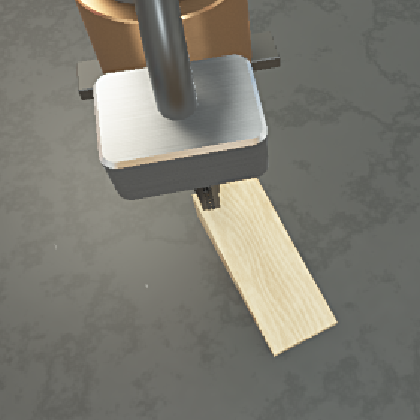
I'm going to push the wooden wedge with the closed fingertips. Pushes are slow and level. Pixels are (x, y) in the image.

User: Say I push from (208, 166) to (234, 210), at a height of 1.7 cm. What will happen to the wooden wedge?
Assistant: It slides along with almost no turn.
